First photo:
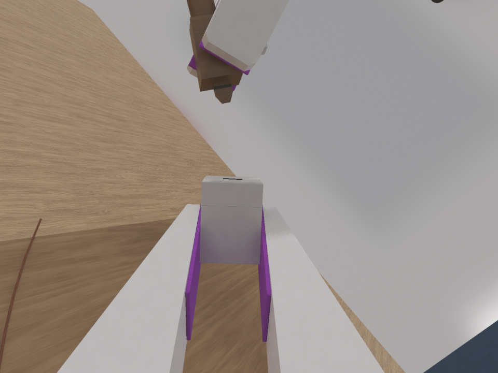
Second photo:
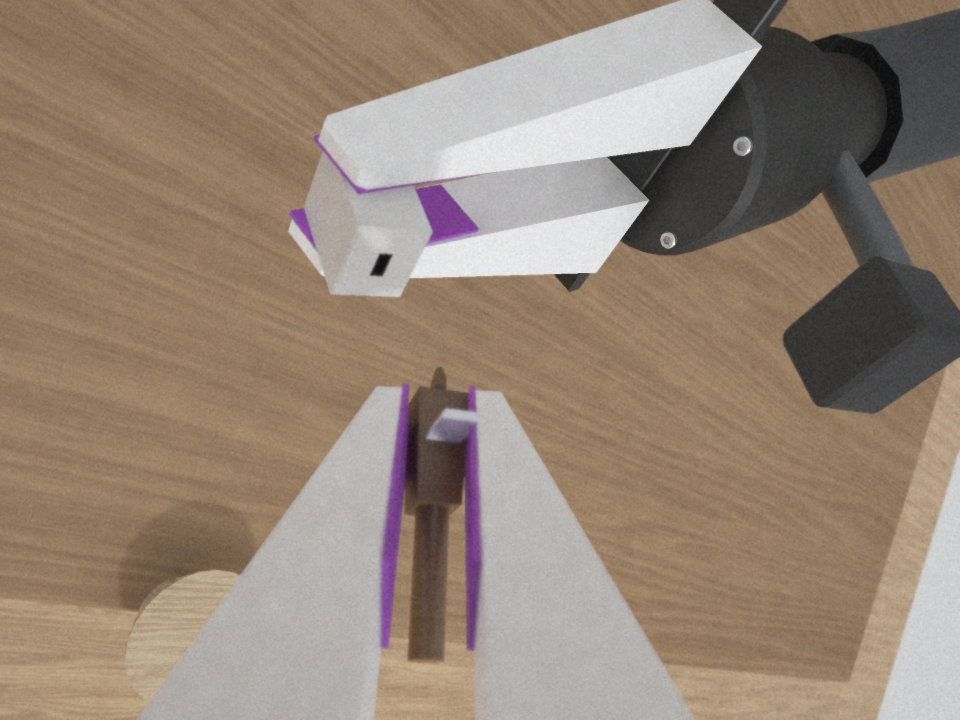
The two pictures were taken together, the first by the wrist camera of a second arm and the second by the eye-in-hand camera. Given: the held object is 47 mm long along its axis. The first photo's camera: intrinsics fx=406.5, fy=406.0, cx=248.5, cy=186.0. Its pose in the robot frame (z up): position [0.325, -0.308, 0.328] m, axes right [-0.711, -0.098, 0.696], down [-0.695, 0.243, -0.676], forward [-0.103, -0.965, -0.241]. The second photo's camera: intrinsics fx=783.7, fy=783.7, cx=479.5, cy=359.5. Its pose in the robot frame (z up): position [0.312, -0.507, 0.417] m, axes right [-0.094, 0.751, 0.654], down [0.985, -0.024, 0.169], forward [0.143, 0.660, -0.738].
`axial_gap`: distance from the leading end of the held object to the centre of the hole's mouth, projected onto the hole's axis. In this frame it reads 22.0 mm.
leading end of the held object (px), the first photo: [226, 102]
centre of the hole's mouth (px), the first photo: [232, 178]
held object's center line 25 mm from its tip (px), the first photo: [205, 20]
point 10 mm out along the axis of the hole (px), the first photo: [233, 145]
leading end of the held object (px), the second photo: [438, 369]
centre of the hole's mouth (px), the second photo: [381, 265]
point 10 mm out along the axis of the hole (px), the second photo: [395, 306]
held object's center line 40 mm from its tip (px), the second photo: [427, 610]
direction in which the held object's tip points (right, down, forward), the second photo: [0.02, -0.91, 0.42]
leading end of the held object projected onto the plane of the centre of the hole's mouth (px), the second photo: [403, 276]
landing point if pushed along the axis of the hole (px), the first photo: [223, 180]
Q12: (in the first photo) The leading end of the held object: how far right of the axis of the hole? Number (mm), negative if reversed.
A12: -3
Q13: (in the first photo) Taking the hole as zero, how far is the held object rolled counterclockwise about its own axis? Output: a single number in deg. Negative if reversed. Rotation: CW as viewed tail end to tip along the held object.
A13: +9.5
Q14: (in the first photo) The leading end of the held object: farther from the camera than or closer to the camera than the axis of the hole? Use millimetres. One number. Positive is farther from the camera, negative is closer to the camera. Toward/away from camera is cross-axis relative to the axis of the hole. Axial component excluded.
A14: -5
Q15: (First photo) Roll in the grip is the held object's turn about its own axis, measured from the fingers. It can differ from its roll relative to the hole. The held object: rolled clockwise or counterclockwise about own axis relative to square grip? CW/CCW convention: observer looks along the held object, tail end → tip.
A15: clockwise
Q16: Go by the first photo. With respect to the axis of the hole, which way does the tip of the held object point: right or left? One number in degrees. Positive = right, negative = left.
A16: +15.9
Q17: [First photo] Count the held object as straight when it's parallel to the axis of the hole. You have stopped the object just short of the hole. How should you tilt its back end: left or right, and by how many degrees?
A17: Right, 15.9°
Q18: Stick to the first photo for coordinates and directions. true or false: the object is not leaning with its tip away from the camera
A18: true
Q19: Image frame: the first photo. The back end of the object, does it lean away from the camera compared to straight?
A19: Yes
